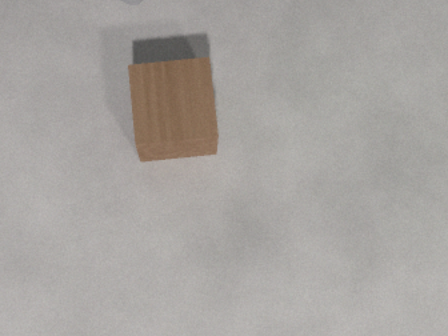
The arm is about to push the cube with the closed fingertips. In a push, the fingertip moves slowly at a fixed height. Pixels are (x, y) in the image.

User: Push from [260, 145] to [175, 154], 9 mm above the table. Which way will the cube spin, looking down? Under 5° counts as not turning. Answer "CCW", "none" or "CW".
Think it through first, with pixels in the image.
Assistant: In the image, it goes mostly left.
The center of mass is at [173, 111]. Projected to the push's height, it's at [174, 116].
The push's line passes below the center of mass.
Pushing left, below the center of mass, turns it clockwise.
Answer: CW
